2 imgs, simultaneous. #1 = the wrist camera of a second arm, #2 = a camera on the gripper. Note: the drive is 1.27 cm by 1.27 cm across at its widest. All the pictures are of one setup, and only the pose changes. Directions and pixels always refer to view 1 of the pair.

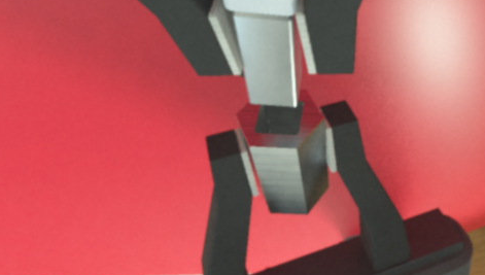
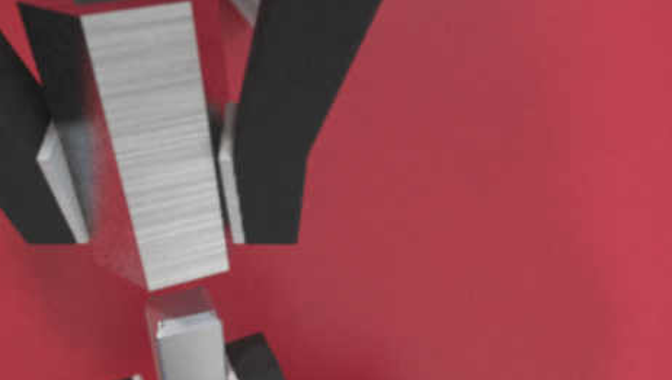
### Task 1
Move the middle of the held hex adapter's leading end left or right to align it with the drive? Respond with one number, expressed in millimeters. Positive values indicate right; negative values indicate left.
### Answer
0.0
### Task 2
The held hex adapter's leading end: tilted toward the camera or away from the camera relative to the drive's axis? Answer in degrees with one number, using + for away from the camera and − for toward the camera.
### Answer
4.1
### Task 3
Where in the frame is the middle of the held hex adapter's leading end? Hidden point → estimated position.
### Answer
[279, 116]
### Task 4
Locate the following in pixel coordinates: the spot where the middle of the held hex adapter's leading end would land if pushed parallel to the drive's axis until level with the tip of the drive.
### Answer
[276, 90]
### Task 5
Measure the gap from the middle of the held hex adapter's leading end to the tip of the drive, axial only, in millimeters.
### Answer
12.6 mm

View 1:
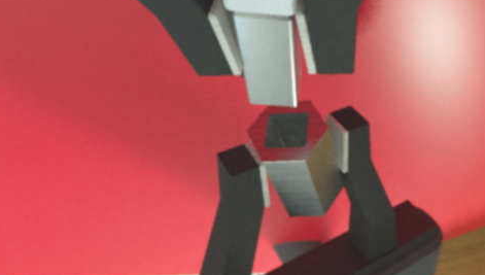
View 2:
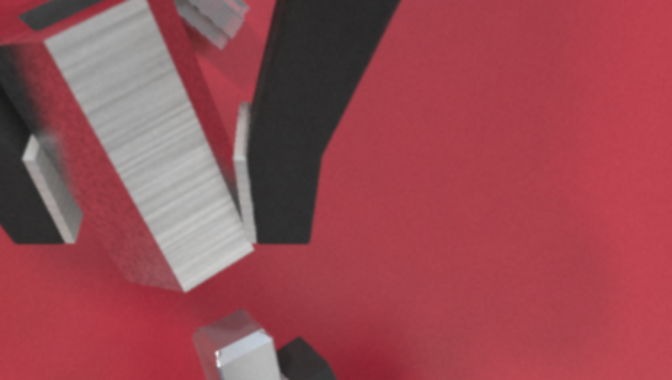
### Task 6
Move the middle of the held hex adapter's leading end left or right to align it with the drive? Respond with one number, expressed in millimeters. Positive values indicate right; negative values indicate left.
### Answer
-1.8
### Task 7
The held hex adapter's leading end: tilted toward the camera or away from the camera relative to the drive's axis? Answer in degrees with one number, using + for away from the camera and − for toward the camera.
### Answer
2.2
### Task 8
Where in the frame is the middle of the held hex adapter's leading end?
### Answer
[287, 129]
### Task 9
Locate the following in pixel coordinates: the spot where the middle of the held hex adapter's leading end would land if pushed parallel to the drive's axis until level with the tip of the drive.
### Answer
[283, 89]
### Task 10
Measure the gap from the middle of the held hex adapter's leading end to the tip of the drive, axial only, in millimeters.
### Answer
20.7 mm
